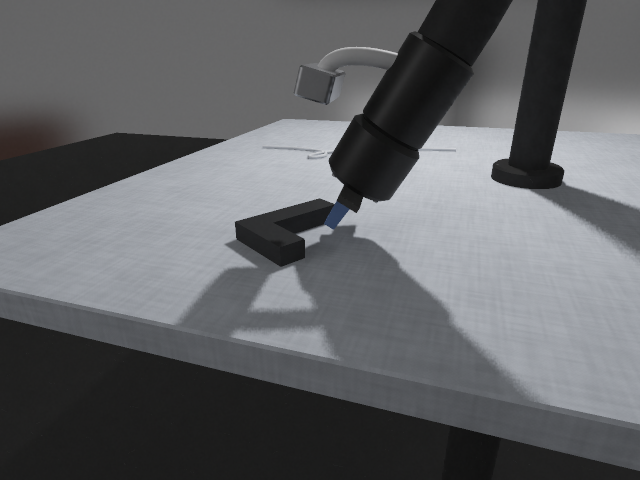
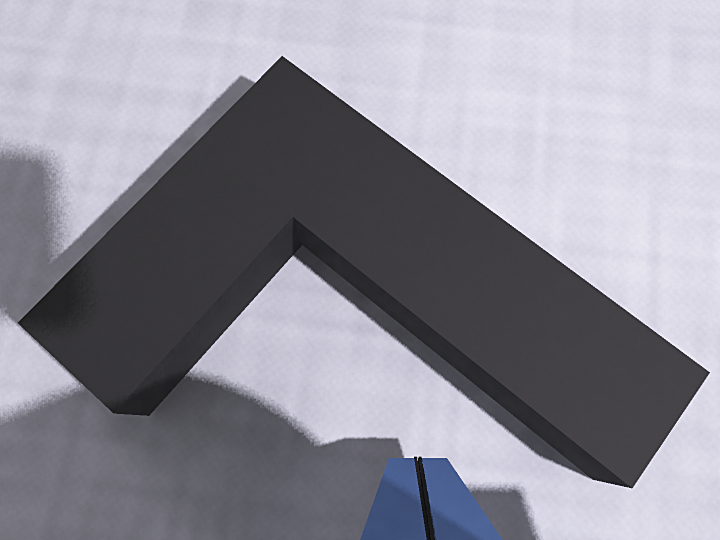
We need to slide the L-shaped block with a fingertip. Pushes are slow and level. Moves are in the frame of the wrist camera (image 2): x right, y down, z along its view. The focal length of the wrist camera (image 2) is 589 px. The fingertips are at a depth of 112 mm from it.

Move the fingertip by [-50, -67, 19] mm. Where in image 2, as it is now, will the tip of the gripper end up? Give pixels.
[184, 149]

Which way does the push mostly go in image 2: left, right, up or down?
up

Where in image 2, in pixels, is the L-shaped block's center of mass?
[351, 268]

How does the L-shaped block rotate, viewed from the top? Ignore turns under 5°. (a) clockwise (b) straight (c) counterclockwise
a

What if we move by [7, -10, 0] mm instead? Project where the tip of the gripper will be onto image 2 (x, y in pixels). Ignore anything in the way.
[455, 428]

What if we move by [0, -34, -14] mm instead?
[425, 305]

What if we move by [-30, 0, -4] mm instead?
[252, 489]
